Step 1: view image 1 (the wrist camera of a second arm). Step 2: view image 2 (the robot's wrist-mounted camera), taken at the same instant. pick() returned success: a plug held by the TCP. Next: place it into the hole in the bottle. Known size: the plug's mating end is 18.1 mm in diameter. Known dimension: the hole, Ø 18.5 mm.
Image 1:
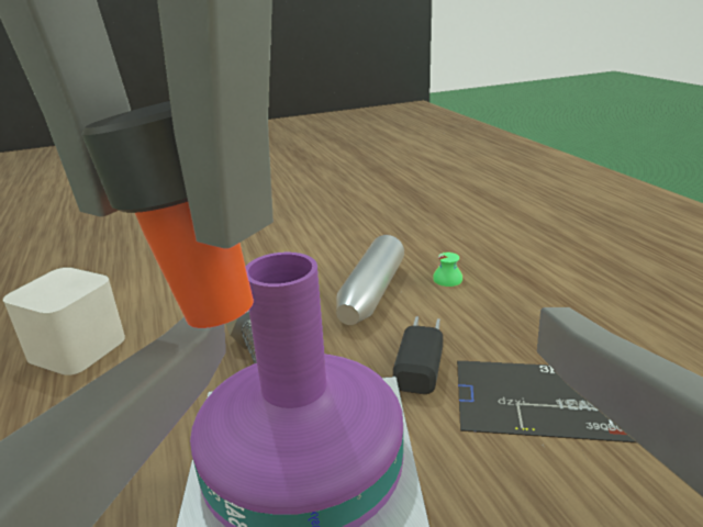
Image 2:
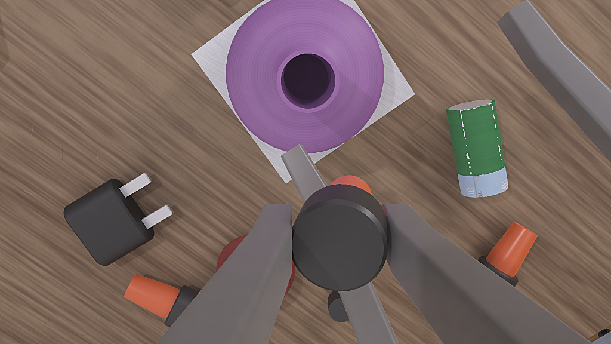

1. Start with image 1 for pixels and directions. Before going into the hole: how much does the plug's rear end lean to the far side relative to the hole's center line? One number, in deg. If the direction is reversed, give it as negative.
5
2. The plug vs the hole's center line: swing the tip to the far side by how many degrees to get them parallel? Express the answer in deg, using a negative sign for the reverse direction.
5
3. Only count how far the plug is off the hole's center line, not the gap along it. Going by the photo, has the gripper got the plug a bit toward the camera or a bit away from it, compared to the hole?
A bit toward the camera, 37 mm.
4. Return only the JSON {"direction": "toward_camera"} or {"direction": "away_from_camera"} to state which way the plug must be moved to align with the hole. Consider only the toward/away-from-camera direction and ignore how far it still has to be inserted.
{"direction": "away_from_camera"}
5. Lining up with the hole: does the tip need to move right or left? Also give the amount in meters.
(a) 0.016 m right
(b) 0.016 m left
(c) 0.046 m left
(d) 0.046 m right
a
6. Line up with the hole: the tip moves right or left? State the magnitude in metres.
right, 0.016 m
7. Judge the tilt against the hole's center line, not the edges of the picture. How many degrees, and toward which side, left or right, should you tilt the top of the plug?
9 degrees, right
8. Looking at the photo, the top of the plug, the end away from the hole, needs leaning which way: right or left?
right
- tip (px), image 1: x=220, y=309
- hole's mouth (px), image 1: x=280, y=268
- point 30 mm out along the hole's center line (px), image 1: x=268, y=168
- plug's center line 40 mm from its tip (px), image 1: x=155, y=128
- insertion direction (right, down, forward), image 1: [0.04, 0.88, 0.47]
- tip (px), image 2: x=349, y=196
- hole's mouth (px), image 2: x=308, y=81
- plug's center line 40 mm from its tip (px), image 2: x=338, y=242
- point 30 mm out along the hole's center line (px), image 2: x=310, y=85
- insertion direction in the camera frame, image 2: [-0.02, -0.22, 0.98]
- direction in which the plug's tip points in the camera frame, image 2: [0.15, -0.25, 0.96]
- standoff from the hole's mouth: 0.011 m
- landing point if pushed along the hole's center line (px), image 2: x=346, y=188
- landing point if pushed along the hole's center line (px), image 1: x=227, y=349
